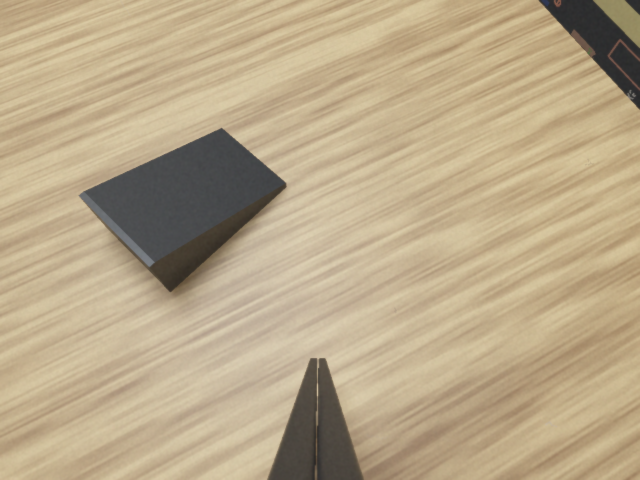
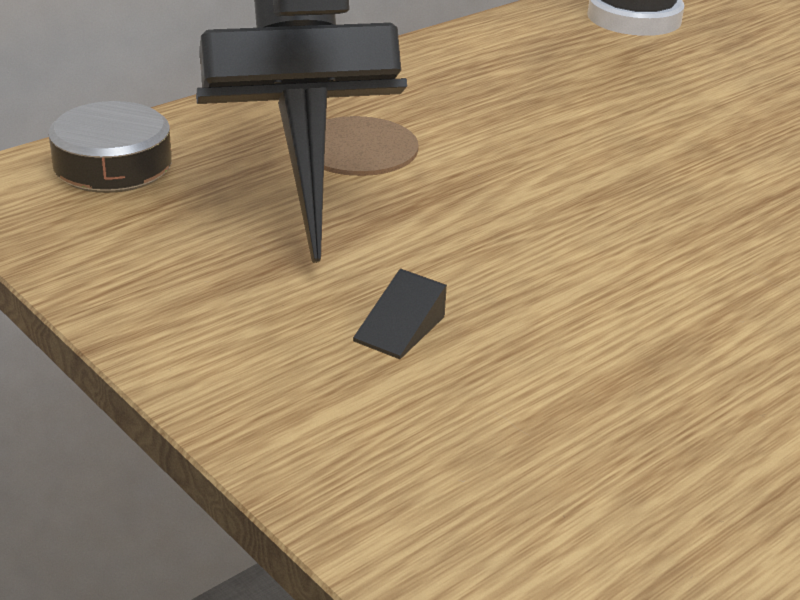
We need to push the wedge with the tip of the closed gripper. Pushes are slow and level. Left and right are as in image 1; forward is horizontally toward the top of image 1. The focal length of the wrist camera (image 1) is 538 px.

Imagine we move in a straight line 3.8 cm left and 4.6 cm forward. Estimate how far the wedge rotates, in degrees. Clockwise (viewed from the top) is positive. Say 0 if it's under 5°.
0
